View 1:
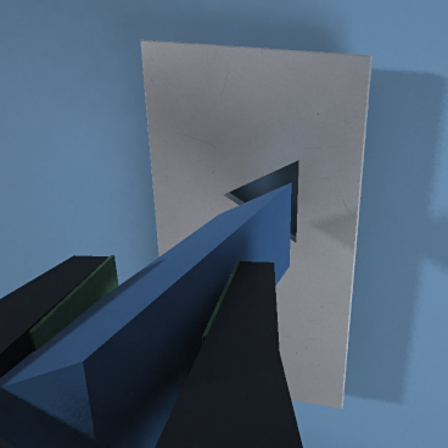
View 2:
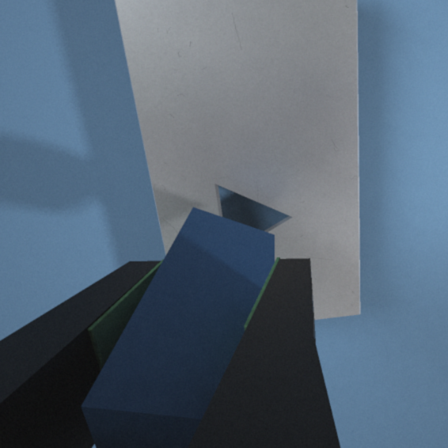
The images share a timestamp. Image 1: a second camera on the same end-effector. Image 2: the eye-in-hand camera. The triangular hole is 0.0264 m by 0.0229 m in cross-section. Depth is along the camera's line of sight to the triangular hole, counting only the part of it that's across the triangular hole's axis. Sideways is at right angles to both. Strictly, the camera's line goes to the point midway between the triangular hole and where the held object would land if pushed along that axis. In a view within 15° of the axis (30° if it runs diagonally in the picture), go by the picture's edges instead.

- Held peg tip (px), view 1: (266, 221)
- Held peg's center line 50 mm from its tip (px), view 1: (98, 382)
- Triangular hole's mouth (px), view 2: (244, 220)
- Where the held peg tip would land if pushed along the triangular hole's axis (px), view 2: (236, 220)
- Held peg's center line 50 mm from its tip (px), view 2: (180, 408)
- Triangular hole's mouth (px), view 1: (272, 200)
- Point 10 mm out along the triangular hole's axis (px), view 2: (238, 235)
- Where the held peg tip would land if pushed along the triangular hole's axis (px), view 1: (280, 201)
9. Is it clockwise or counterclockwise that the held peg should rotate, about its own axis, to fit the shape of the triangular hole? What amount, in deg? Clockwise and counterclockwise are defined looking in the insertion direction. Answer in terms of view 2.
0 degrees
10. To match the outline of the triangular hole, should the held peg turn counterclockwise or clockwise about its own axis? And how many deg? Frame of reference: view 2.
0 degrees
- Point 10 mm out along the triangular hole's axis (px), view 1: (261, 214)
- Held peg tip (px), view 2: (225, 241)
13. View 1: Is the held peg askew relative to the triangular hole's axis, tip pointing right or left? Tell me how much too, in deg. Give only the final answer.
Right, 7 degrees
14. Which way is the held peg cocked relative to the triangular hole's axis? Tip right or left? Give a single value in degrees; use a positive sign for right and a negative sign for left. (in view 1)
7
